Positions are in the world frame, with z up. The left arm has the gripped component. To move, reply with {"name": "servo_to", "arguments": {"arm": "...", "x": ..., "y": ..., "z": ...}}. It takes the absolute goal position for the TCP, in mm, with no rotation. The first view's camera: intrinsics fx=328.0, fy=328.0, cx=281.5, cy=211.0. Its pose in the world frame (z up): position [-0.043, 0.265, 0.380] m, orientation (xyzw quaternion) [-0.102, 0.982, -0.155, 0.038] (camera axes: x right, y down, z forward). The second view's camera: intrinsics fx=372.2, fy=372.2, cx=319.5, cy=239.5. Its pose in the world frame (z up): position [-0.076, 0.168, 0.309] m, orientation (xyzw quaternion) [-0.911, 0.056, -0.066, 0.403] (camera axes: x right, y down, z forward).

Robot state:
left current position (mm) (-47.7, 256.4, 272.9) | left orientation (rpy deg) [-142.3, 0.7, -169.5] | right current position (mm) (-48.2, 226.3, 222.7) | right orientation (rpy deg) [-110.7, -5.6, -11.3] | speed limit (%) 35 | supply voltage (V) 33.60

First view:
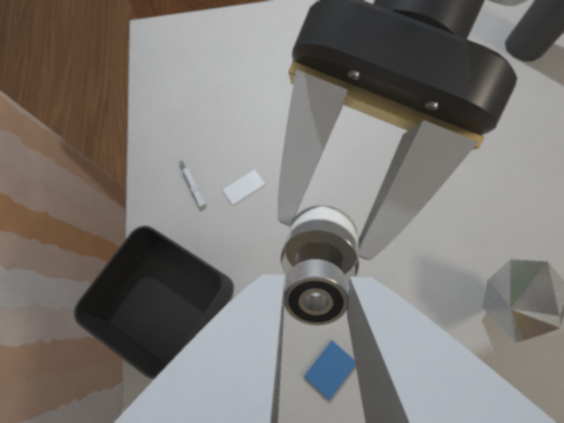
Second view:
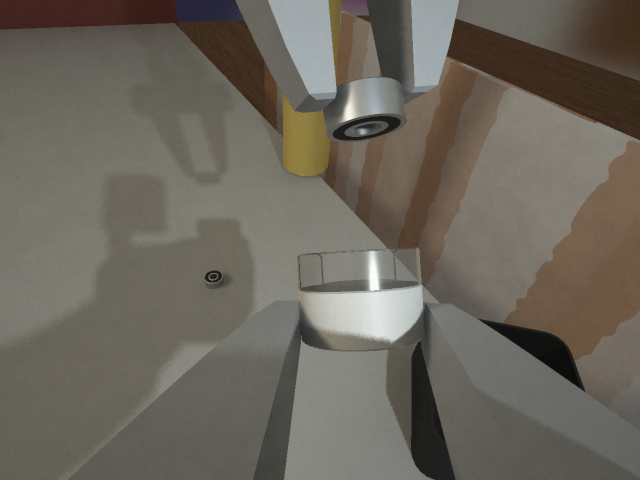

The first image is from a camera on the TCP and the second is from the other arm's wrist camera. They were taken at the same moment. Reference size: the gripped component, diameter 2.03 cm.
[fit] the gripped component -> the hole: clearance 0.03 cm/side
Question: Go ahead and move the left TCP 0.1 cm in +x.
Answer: {"name": "servo_to", "arguments": {"arm": "left", "x": -46.7, "y": 256.4, "z": 272.9}}

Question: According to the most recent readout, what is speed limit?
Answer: 35%

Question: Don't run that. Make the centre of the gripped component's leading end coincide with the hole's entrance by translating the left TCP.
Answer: {"name": "servo_to", "arguments": {"arm": "left", "x": -48.5, "y": 244.1, "z": 241.9}}
